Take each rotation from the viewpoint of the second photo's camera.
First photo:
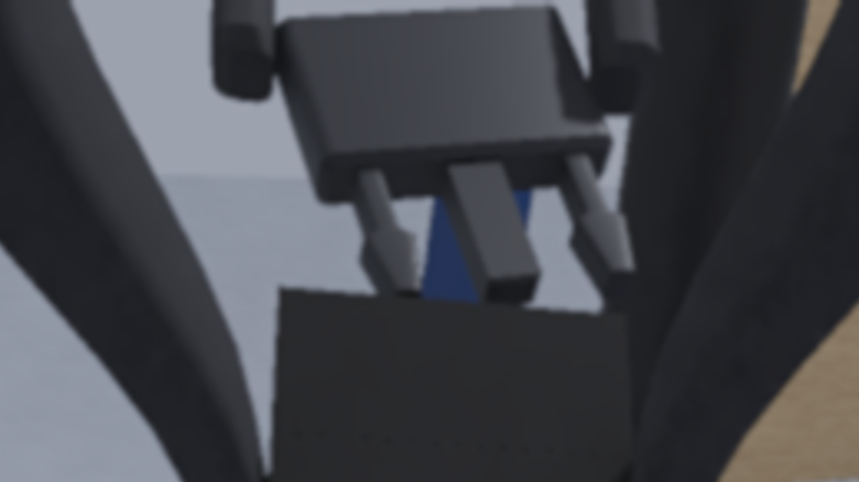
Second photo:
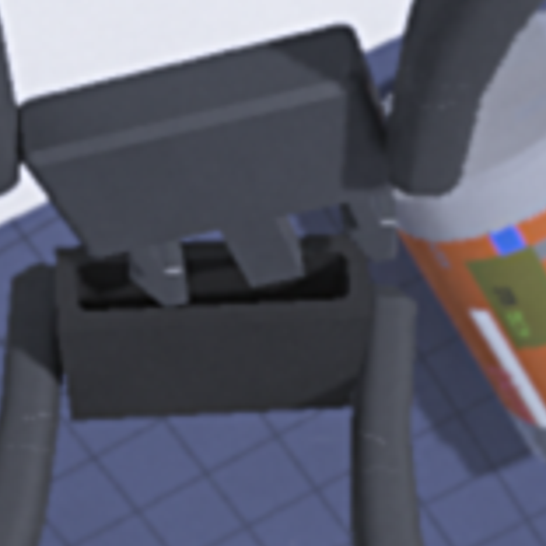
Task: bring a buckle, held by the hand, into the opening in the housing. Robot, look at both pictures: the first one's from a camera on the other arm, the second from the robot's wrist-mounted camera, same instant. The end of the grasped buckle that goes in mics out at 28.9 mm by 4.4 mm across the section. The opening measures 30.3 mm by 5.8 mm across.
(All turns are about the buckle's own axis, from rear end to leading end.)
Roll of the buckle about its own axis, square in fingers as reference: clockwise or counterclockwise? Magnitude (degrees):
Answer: Counterclockwise, 6.3°
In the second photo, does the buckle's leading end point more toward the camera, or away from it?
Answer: Away
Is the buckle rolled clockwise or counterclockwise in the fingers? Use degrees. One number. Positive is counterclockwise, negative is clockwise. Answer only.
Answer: 6.3
